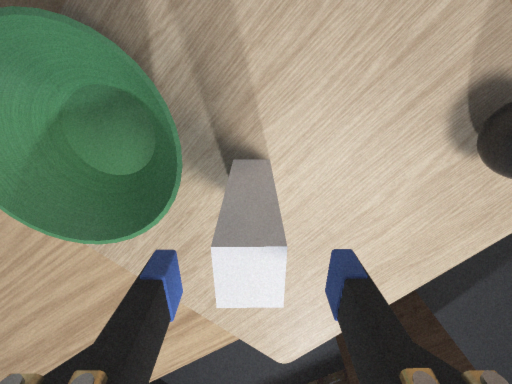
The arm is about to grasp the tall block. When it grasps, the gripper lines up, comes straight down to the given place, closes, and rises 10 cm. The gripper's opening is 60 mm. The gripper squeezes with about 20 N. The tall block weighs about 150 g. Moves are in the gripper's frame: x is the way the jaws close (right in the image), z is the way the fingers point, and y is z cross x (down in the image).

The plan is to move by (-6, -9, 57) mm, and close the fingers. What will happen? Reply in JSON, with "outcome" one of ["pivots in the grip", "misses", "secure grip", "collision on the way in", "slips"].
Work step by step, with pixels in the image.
Open fingertips: (195, 191) and (293, 191)
Their height above the table: 84 mm
Way in: clear.
The fingers overlap it by 46 mm from their tips.
Width at the pads: 34 mm
Once gripped, the pads press on it head-on.
Weight: about 150 g
Center of mass: (251, 211), 19 mm horizontally from the middle of where it's gripped
The pads can hold that.
Answer: {"outcome": "secure grip"}
